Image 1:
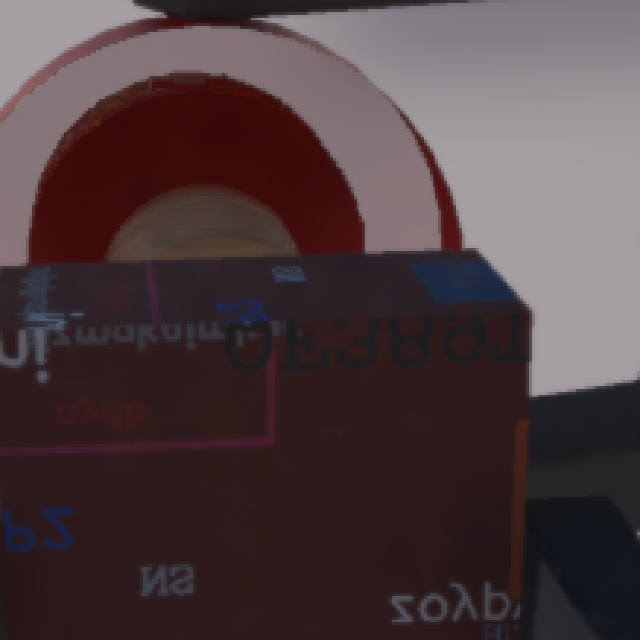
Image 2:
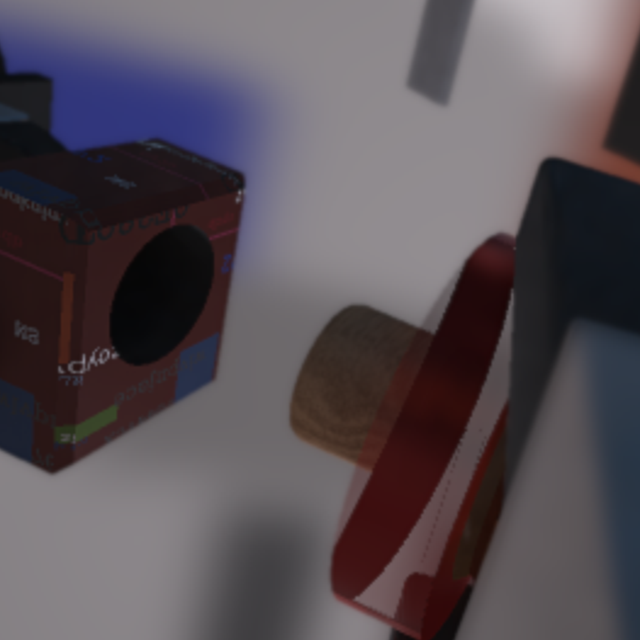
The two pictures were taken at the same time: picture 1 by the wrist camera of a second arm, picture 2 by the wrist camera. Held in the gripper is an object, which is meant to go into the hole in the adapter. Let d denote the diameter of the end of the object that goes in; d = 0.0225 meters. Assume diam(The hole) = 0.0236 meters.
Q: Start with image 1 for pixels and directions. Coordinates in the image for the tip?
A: (215, 340)

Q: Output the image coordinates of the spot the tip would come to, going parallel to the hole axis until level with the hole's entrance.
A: (241, 447)

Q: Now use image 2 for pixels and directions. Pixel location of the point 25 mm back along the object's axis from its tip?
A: (480, 436)

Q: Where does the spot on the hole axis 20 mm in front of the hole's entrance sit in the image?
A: (278, 345)

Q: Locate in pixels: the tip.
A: (329, 370)

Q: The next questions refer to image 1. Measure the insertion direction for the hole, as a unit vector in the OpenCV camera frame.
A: [0.02, 0.29, -0.96]

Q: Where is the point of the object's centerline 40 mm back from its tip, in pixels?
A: (191, 239)

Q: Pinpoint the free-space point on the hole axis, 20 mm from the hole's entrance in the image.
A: (223, 364)

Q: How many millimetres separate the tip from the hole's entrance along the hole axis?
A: 28.8 mm

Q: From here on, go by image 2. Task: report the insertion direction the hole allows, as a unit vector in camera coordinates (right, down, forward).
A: [-0.91, -0.39, 0.13]

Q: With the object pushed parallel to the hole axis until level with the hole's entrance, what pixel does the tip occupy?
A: (165, 298)

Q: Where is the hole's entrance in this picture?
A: (165, 295)

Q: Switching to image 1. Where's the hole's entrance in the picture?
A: (242, 442)

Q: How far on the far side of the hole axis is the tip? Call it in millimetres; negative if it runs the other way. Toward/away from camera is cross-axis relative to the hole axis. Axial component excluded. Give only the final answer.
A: +0.4

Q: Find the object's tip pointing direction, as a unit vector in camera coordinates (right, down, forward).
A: [0.02, 0.29, -0.96]

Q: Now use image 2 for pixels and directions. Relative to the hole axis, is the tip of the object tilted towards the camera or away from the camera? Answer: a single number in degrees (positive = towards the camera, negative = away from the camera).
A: 0
